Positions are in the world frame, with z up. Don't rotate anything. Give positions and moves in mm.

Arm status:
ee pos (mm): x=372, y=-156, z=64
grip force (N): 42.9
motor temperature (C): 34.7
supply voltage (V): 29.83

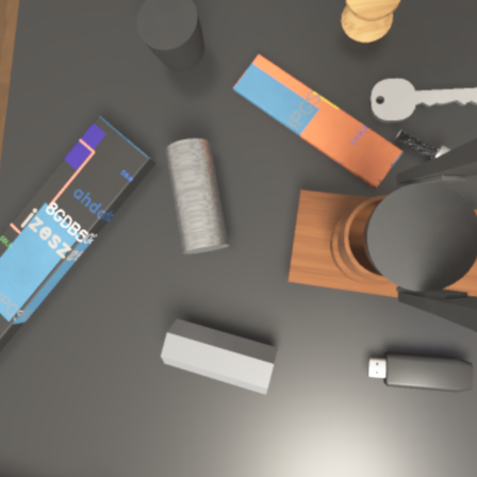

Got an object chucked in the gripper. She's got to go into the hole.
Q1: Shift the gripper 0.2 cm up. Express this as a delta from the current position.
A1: x=0, y=0, z=2
